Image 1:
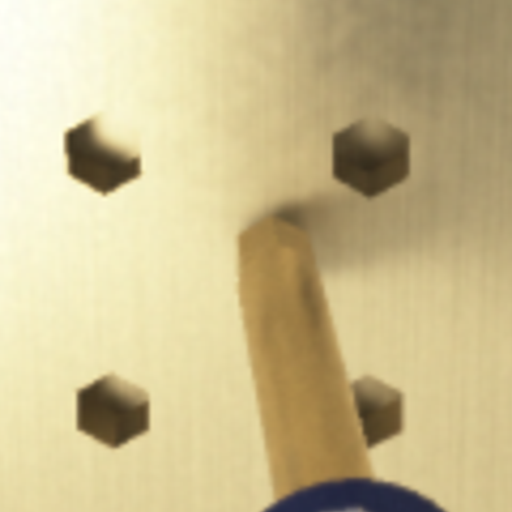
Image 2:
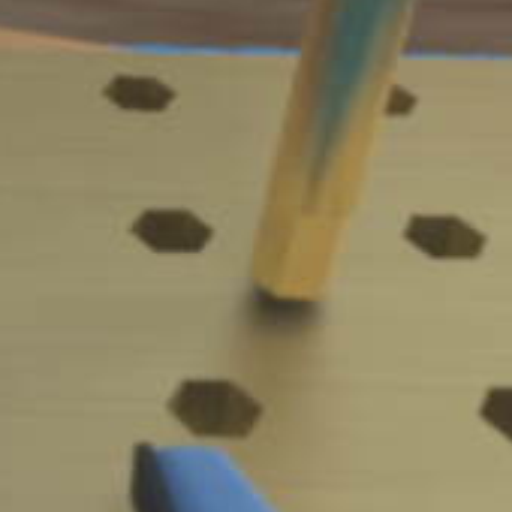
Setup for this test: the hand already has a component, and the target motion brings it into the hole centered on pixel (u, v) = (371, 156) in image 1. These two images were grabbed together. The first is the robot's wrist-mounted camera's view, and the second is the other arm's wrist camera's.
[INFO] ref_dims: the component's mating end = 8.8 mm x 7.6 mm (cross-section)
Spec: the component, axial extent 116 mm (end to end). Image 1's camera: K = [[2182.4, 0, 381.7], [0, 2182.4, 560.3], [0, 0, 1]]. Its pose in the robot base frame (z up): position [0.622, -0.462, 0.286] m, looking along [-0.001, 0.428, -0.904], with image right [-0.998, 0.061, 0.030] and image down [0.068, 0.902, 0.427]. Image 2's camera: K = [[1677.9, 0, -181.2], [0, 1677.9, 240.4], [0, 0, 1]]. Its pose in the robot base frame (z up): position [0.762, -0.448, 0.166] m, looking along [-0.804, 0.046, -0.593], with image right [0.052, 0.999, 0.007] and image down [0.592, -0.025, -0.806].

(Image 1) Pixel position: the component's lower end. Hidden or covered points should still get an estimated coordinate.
[272, 251]

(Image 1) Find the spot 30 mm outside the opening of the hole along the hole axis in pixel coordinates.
[379, 240]

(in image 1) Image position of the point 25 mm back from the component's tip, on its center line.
[293, 347]

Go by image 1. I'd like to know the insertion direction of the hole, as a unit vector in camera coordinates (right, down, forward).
[-0.03, -0.43, 0.90]

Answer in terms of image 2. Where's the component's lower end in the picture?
[288, 281]

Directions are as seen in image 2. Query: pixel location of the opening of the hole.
[171, 230]

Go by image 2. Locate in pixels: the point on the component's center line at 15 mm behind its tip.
[323, 150]

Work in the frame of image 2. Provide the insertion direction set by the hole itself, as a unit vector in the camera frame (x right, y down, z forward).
[-0.01, 0.81, 0.59]

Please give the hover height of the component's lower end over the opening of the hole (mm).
1.5 mm

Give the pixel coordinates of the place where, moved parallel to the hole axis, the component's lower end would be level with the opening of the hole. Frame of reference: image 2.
[285, 293]

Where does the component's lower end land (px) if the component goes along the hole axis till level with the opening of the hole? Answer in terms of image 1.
[272, 247]

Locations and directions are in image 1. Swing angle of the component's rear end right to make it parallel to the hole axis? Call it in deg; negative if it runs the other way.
-5

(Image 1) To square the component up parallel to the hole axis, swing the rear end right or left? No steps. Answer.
left

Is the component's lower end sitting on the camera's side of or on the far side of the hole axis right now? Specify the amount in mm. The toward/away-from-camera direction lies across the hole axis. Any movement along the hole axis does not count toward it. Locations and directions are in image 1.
far side, 9.8 mm

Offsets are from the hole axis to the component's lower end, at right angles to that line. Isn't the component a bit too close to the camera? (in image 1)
No

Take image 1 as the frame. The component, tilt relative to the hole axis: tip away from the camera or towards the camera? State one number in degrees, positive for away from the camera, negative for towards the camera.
-4

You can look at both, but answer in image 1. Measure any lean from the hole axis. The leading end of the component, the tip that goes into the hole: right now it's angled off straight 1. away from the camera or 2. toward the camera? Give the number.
2

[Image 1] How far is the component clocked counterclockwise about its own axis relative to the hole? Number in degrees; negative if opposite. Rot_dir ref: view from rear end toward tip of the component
1

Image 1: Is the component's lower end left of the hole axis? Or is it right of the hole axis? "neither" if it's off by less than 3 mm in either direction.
left

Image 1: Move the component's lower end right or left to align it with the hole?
right

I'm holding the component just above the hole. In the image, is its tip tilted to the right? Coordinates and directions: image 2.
No

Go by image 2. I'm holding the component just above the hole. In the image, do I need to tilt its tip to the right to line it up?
Yes
